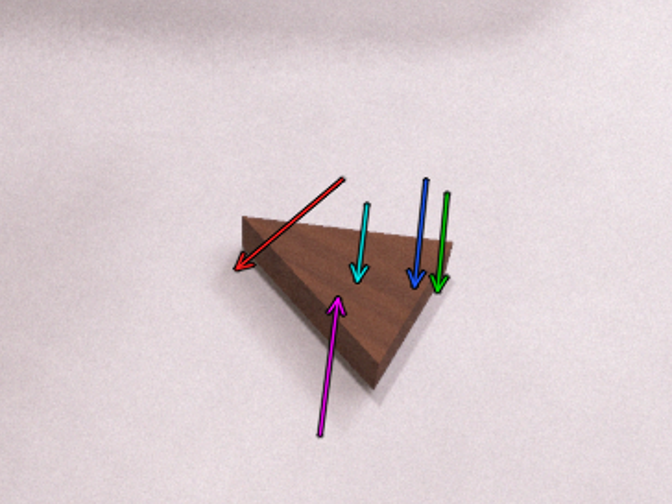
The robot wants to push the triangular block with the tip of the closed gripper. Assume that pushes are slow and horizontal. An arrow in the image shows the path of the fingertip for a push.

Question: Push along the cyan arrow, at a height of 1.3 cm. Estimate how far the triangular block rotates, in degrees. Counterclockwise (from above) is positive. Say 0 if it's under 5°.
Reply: 0
